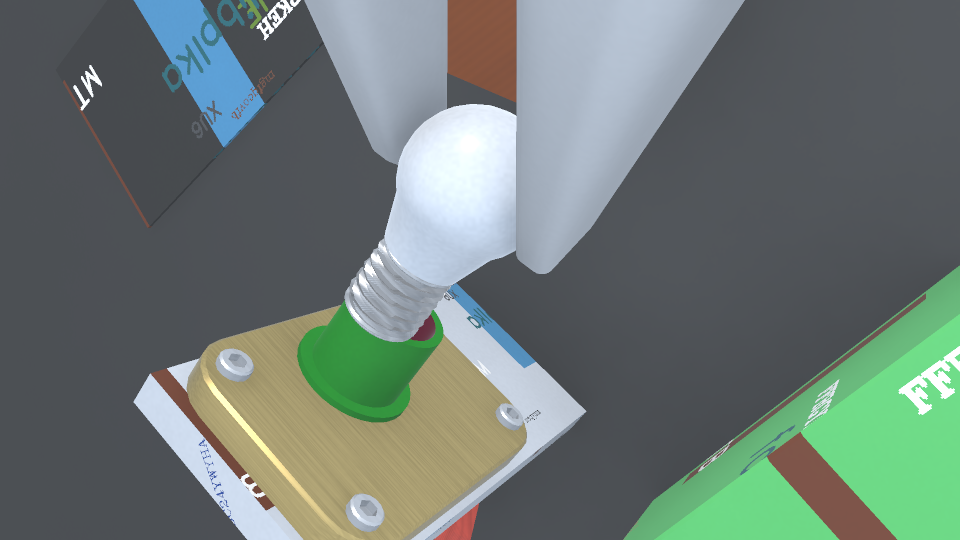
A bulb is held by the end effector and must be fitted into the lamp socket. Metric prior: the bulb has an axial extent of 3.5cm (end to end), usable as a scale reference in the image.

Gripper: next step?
Swing the bulb's back end 3 deg to the far side, pivoting on its leading end. Move the bulb 2.2 mm right and 5.1 mm to the far side. Then guide it straight in.
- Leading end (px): (379, 313)
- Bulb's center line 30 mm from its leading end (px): (496, 154)
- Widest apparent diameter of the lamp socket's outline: 84 px
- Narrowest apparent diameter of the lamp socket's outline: 41 px
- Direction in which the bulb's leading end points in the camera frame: [-0.55, 0.70, 0.46]

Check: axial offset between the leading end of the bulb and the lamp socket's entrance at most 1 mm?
Yes
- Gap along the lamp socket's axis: 0.5 mm
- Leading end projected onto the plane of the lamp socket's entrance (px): (377, 315)
